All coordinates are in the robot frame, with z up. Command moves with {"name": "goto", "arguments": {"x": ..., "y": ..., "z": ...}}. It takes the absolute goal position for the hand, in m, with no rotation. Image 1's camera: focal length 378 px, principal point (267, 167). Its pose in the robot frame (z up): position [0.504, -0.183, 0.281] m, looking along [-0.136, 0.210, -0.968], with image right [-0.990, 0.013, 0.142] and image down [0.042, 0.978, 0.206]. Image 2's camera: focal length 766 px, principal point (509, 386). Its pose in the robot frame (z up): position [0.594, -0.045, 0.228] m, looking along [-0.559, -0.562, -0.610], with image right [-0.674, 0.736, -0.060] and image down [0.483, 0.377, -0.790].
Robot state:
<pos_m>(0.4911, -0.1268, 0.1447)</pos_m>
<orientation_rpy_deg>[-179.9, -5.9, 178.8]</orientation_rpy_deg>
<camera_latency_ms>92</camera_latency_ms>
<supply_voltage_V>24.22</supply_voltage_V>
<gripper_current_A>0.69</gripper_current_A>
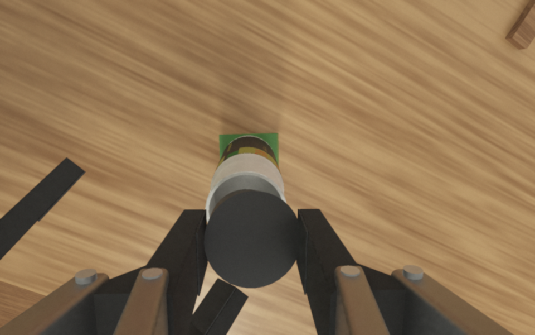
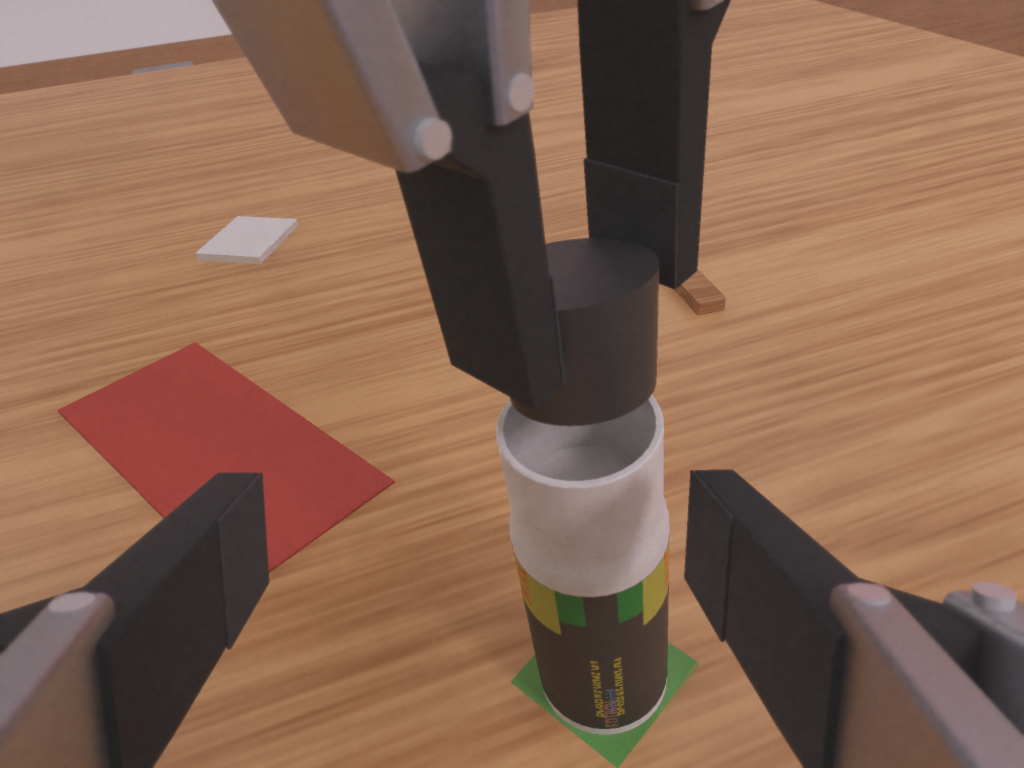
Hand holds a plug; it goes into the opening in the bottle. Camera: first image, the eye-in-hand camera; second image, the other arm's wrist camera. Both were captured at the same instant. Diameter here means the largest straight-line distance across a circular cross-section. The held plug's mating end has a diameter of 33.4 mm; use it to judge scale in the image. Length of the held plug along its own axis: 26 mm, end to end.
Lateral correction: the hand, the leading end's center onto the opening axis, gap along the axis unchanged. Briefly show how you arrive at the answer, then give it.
Now at (0.4911, -0.1268, 0.1447)
Move by (-0.0001, -0.0021, 0.0000)
x: 0.4911 - 0.0001 = 0.4910
y: -0.1268 - 0.0021 = -0.1289
z: 0.1447 + 0.0000 = 0.1447
=> {"name": "goto", "arguments": {"x": 0.4910, "y": -0.1289, "z": 0.1447}}
